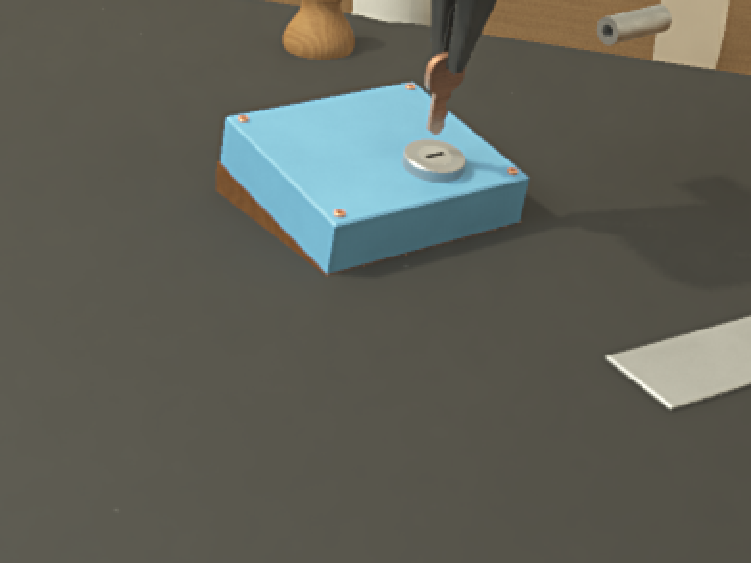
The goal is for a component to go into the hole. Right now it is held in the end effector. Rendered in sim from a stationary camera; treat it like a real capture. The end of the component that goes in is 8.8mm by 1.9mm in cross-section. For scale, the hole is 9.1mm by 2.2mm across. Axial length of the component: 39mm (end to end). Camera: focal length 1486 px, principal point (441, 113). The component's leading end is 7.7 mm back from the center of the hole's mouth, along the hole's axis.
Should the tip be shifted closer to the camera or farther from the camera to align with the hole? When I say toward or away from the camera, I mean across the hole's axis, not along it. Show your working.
Tip at (435, 133), hole at (435, 155)
Gap along the axis ≈ 7.7 mm
Pushed straight in, it lands at (432, 148)
Its miss has a component of 5.5 px farther from the camera
Scale that way ≈ 1.18 px/mm
Offset = 5.5 / 1.18 = 4.7 mm
Final answer: Closer

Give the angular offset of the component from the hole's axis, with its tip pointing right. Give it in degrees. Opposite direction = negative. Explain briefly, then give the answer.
Tip at (435, 133)
30 mm back along its center line: (445, 72)
If it were straight, that would be at (447, 71)
The difference has a component of 1.9 px left
At about 2.42 px/mm, that's 1.9 / 2.42 = 0.8 mm
Its tail end leans asin(0.8 / 30) = 2° that way, so its tip points right
Final answer: 2
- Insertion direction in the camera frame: [-0.17, 0.86, 0.48]
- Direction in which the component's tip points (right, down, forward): [-0.14, 0.85, 0.51]
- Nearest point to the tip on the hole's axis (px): (438, 139)
